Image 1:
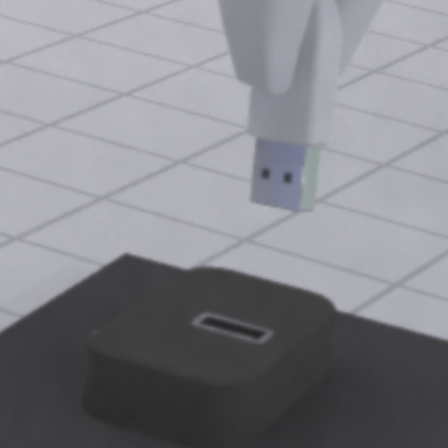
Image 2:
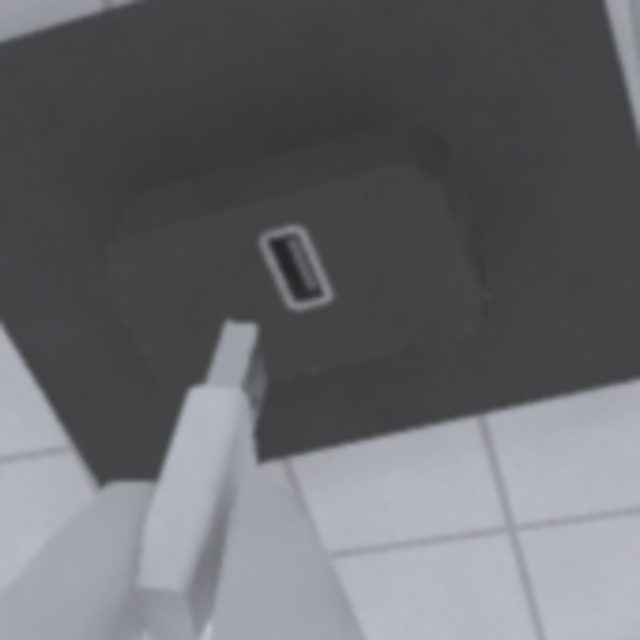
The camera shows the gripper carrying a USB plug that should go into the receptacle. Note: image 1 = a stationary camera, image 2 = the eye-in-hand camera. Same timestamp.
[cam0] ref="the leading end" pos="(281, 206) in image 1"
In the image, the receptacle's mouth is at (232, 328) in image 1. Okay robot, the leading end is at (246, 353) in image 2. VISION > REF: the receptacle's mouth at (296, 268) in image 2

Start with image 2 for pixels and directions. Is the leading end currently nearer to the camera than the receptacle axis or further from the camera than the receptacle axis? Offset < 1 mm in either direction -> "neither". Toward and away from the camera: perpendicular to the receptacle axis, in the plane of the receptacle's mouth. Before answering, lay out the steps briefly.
Image 2: leading end at (246, 353), receptacle at (296, 268)
Image 1: leading end at (281, 206), receptacle at (232, 328)
Let g be the gap along the axis, d the offset away from image 2's camera, and s the offset to the right in image 2
s ≈ -4.8 mm
In image 2 it looks 12.0 mm out along the axis: 0.59 g + 0.81 d + 0.02 s = 12.0
In image 1 it looks 23.1 mm out along the axis: 0.93 g + 0.28 d - 0.24 s = 23.1
Solving: g = 24.5 mm, d = -2.9 mm
=> nearer
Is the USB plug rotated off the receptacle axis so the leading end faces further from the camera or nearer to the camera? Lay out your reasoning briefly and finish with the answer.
Leading end at (246, 353)
30 mm back along its center line: (186, 555)
If it were straight, that would be at (211, 531)
The difference has a component of 30.8 px further from the camera
At about 6.22 px/mm, that's 30.8 / 6.22 = 5.0 mm
Its back end leans asin(5.0 / 30) = 10° that way, so its leading end points nearer to the camera
=> nearer
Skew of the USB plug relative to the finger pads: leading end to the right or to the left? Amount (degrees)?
right, 8 deg
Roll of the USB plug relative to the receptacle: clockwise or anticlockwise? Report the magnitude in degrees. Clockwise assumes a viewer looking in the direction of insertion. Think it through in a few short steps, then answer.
Across its leading end, its midline runs from (229, 352) to (263, 355)
Matched to the receptacle, that would run from (230, 355) to (261, 351)
So it's rolled about 18° clockwise
=> clockwise, 18 deg
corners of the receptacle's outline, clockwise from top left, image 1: (197, 323), (207, 315), (268, 332), (258, 340)
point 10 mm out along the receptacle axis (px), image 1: (240, 278)
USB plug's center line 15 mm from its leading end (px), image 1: (289, 123)
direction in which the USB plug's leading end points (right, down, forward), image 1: [-0.06, 0.94, 0.34]
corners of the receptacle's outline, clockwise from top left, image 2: (265, 239), (297, 231), (326, 296), (294, 304)
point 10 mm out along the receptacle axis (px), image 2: (289, 309)
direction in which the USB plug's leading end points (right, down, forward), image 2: [0.14, -0.62, 0.77]
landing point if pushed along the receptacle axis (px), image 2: (267, 246)
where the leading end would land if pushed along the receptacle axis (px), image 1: (262, 330)
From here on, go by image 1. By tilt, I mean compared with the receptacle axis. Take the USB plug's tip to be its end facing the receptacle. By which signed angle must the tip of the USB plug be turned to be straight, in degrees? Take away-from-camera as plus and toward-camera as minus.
+10°
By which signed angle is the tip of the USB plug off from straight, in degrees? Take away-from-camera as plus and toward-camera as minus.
-10°
